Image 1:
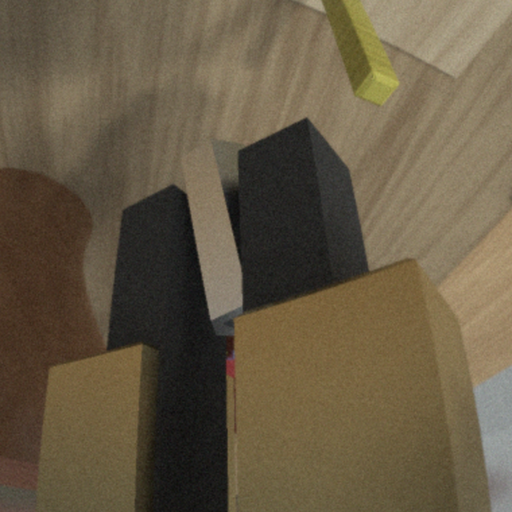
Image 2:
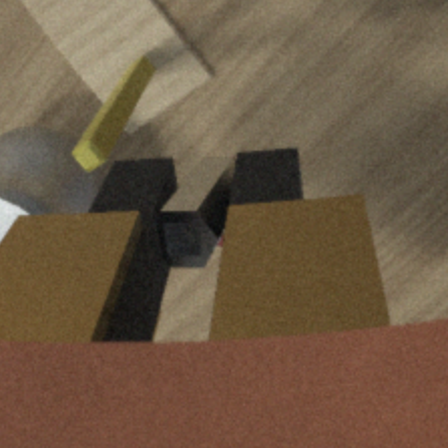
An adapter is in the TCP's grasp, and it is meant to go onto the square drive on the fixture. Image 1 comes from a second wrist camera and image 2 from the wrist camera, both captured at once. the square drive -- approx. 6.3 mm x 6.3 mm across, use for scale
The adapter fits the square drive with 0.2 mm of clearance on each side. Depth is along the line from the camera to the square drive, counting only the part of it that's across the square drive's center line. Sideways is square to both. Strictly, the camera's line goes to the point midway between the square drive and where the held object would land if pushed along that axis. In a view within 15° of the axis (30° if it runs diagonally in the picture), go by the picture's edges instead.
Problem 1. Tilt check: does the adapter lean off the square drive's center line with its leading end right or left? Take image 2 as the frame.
right

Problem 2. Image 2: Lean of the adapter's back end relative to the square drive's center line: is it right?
no

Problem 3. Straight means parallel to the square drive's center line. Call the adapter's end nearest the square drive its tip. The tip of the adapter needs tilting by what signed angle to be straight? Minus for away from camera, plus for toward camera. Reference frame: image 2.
+4.9°

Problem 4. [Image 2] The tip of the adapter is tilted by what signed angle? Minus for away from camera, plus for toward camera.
-4.9°

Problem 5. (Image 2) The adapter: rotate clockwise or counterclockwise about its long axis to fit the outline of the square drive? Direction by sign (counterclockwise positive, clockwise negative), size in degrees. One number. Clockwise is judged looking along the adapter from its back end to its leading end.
30.5

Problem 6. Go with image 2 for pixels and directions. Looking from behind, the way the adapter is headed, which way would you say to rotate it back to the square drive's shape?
Counterclockwise.
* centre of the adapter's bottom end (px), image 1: (215,161)
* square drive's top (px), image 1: (378,92)
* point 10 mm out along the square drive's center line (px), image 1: (391,130)
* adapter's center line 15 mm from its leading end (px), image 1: (230,228)
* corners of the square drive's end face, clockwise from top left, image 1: (374,76), (397,87), (381,107), (358,97)
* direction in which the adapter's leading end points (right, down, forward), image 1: [-0.19, -0.81, 0.56]
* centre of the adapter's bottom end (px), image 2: (222,180)
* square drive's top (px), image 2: (87,158)
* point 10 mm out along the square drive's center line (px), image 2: (75,178)
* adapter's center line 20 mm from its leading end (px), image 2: (199,215)
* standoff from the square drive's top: 3.4 mm
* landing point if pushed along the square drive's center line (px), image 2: (223,173)
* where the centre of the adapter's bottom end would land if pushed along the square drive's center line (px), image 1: (215,149)
